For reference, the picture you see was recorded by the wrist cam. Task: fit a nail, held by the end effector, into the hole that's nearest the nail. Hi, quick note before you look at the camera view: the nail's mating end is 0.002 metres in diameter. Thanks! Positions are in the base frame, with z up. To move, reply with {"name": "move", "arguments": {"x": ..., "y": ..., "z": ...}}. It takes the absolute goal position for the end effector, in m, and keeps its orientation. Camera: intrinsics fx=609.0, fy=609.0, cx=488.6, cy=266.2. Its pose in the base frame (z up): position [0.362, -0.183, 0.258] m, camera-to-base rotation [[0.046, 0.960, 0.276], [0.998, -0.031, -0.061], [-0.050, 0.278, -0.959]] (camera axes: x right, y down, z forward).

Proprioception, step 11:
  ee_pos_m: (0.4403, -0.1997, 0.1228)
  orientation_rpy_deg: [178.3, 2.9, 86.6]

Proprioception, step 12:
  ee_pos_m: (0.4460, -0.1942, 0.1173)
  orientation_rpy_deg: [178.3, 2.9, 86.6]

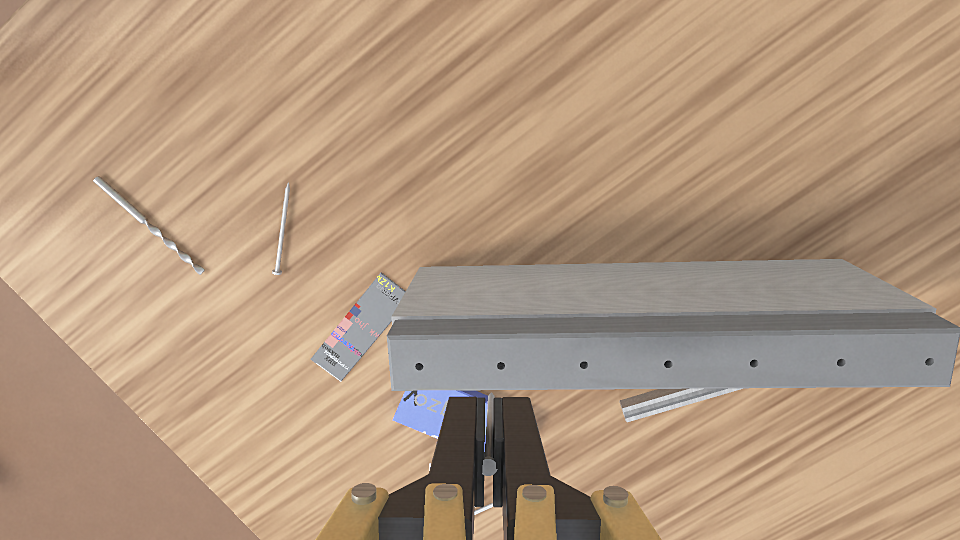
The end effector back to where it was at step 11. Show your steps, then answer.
Now at (0.4460, -0.1942, 0.1173)
Move by (-0.0057, -0.0055, 0.0055)
x: 0.4460 - 0.0057 = 0.4403
y: -0.1942 - 0.0055 = -0.1997
z: 0.1173 + 0.0055 = 0.1228
Answer: {"name": "move", "arguments": {"x": 0.4403, "y": -0.1997, "z": 0.1228}}
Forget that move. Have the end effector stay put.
{"name": "move", "arguments": {"x": 0.4460, "y": -0.1942, "z": 0.1173}}
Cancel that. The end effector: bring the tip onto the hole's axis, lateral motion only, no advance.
{"name": "move", "arguments": {"x": 0.4466, "y": -0.1920, "z": 0.1173}}
